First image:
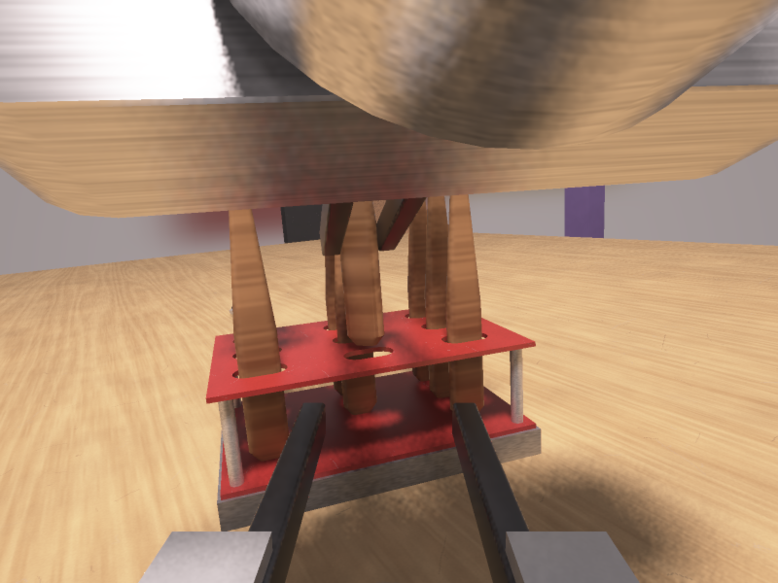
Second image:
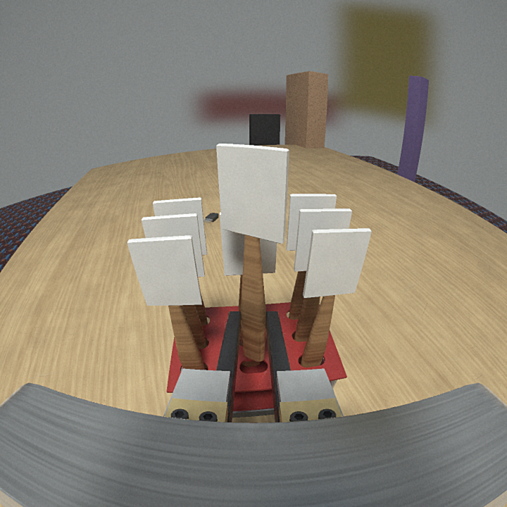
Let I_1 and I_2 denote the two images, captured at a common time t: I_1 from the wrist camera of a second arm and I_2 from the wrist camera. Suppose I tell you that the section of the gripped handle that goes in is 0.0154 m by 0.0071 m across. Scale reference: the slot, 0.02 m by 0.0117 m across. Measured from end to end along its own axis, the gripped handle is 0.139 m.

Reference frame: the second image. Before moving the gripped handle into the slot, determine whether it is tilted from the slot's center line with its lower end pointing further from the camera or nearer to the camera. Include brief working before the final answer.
If it were straight, the gripped handle would be seen about 34° from end-on
It's seen about 32° from end-on
Its back end leans 34 - 32 = 2° nearer to the camera, so its lower end points further from the camera
=> Further
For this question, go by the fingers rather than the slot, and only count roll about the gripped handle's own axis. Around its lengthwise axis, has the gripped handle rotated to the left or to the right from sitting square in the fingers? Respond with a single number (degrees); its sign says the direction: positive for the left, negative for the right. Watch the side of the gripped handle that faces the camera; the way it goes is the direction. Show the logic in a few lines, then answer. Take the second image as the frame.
Across its lower end, its midline runs from (248, 355) to (260, 360)
Square in the fingers, that would run from (247, 358) to (260, 357)
So it's rolled about 27° to the left
=> 27
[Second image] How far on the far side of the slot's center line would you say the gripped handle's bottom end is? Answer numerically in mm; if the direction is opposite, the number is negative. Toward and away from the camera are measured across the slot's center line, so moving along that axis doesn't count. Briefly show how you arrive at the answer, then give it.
The second image: lower end at (254, 358), slot at (253, 366)
The first image: lower end at (366, 343), slot at (368, 353)
Let g be the gap along the axis, d the offset away from the second image's camera, and s the offset to the right in the second image
s ≈ 0.3 mm
In the second image it looks 5.9 mm out along the axis: 0.53 g + 0.85 d = 5.9
In the first image it looks 3.8 mm out along the axis: 0.95 g + 0.31 d + 0.05 s = 3.8
Solving: g = 2.2 mm, d = 5.6 mm
=> 5.6
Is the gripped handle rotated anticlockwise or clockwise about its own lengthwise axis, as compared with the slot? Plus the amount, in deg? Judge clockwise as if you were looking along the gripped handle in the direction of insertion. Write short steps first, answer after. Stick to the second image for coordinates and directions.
Across its lower end, its midline runs from (248, 355) to (260, 360)
Matched to the slot, that would run from (247, 358) to (260, 357)
So it's rolled about 32° clockwise
=> Clockwise, 32 degrees
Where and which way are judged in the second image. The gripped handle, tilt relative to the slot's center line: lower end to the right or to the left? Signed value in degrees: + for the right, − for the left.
0
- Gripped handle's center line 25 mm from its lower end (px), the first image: (361, 283)
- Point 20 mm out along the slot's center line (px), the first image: (364, 303)
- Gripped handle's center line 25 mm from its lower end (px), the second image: (253, 337)
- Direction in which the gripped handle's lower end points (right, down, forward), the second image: [0.01, 0.82, 0.57]
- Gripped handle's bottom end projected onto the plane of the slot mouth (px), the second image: (254, 359)
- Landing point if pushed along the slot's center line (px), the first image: (367, 348)
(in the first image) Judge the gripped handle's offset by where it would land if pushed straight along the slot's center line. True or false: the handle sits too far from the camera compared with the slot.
True
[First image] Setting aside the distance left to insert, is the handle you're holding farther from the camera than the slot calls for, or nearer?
Farther
